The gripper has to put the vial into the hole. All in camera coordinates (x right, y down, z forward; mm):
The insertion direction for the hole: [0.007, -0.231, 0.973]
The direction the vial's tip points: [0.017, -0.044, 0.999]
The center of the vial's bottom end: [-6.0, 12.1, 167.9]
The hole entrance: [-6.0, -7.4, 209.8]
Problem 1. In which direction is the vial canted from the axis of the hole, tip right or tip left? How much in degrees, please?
1° right
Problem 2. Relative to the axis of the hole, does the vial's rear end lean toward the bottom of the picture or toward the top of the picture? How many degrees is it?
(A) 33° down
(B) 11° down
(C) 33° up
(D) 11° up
D
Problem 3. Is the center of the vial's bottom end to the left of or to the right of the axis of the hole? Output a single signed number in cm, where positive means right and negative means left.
0.0
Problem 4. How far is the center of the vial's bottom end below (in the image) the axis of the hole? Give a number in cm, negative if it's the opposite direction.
0.9
